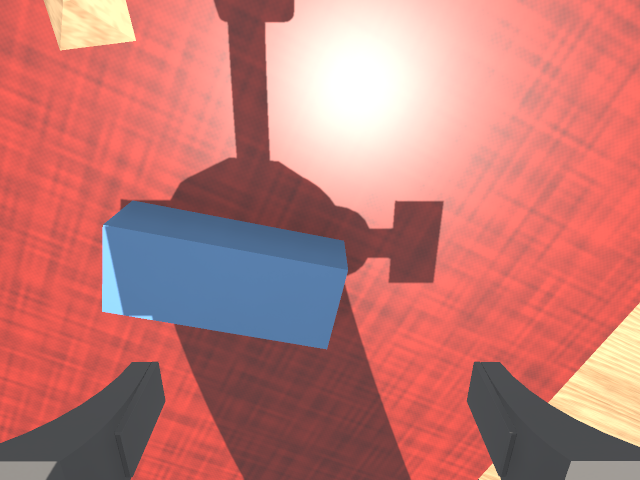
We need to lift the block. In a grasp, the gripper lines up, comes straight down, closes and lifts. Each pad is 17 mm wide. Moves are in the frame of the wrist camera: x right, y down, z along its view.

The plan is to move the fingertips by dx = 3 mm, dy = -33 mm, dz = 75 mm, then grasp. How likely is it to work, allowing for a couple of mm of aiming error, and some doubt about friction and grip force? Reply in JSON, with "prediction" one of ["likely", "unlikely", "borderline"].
{"prediction": "unlikely"}

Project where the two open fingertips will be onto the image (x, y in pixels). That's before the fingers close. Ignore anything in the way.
(222, 267) and (425, 267)

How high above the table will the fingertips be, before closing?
29 mm

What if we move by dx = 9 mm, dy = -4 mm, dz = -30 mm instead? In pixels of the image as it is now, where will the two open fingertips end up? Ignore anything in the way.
(154, 404) and (542, 404)

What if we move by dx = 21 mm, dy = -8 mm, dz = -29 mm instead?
(201, 387) and (584, 387)
